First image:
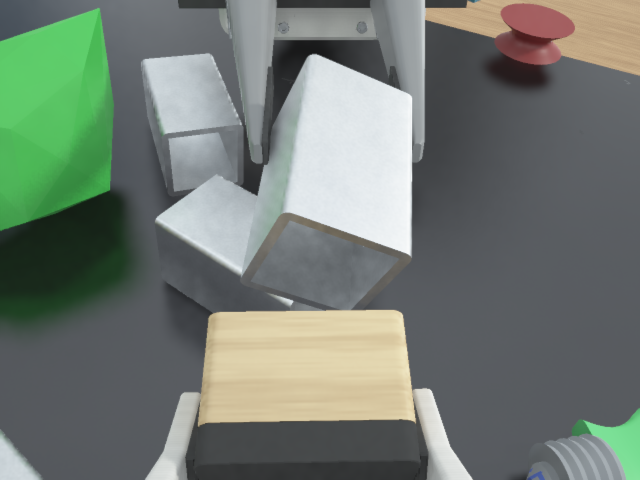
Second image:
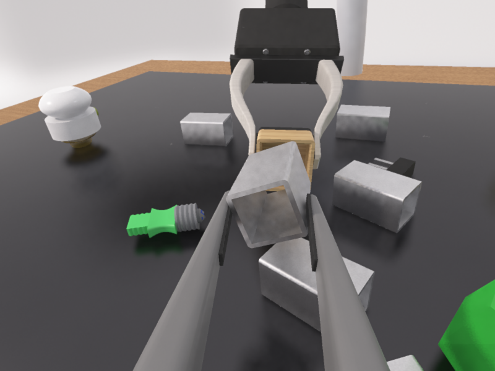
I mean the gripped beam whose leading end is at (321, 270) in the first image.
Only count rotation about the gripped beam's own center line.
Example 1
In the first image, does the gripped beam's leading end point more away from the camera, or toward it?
Toward

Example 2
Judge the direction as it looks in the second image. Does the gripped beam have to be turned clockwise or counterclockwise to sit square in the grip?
Clockwise

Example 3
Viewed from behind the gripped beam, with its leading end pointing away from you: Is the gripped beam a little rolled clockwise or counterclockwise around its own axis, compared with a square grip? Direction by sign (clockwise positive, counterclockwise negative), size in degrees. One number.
-23

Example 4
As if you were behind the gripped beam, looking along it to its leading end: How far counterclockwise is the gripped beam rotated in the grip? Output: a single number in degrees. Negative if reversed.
23
